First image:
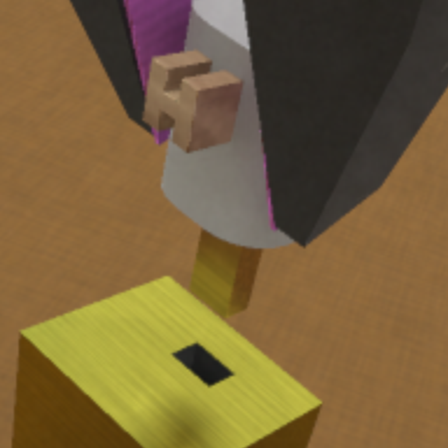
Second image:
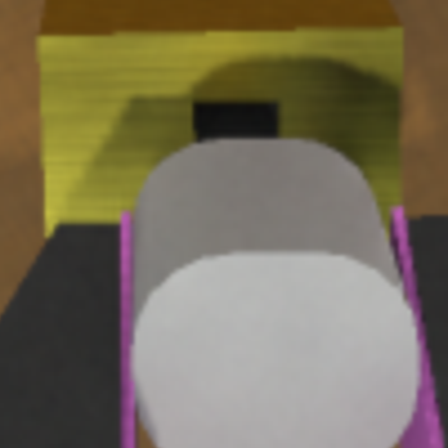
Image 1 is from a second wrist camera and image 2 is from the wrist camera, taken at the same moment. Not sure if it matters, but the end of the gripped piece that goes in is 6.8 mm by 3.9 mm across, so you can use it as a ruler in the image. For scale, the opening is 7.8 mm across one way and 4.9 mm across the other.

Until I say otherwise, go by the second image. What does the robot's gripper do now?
It's lined up and straight, so guide it straight in.
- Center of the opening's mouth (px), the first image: (203, 364)
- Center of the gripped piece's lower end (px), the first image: (217, 300)
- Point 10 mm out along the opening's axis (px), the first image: (216, 307)
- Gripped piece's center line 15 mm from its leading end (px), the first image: (240, 202)
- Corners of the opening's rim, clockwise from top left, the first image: (170, 353), (197, 341), (235, 374), (209, 387)
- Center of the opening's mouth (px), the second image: (237, 126)
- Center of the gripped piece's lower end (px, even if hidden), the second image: (243, 170)
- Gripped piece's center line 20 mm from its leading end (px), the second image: (258, 265)
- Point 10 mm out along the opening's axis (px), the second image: (243, 165)
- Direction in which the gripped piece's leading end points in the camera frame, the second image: [0.07, -0.29, 0.96]
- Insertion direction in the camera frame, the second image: [0.07, -0.29, 0.96]
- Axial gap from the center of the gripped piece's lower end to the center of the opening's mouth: 11.1 mm
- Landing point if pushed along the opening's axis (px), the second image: (237, 126)
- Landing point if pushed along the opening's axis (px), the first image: (203, 364)
